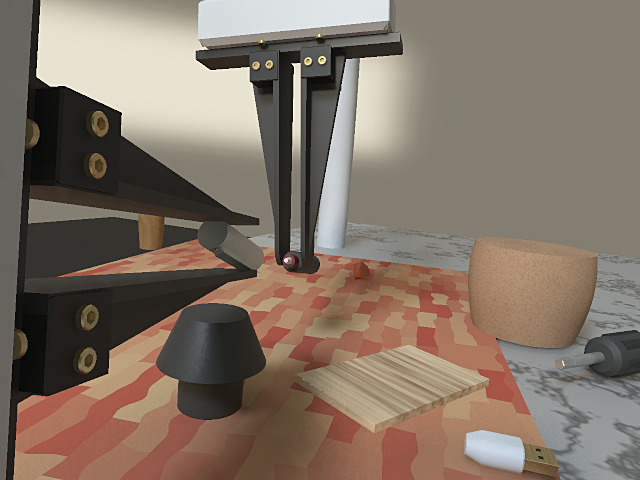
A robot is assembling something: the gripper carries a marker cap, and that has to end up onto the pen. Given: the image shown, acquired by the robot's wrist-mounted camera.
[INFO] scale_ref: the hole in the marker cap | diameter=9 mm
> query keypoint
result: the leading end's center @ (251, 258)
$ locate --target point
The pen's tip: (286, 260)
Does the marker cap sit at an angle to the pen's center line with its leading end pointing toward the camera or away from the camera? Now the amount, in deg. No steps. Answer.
toward, 6 degrees

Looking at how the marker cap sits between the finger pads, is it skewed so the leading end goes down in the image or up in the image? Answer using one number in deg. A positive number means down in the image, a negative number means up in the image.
17

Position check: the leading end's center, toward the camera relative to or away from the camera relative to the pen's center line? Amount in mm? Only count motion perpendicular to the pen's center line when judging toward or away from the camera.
toward, 3 mm

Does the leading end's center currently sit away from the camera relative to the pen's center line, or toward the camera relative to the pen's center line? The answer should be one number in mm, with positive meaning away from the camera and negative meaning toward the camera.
-3

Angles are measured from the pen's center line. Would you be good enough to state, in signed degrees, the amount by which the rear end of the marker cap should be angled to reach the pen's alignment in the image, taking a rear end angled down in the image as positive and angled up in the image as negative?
+13°

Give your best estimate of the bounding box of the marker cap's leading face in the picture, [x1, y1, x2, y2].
[238, 245, 264, 272]

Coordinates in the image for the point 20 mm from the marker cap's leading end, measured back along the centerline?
(229, 244)

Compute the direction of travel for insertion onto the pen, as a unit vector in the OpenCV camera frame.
[0.24, 0.10, 0.97]

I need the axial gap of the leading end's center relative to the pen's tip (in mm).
58 mm

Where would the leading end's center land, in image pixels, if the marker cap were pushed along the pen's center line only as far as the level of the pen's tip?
(291, 264)
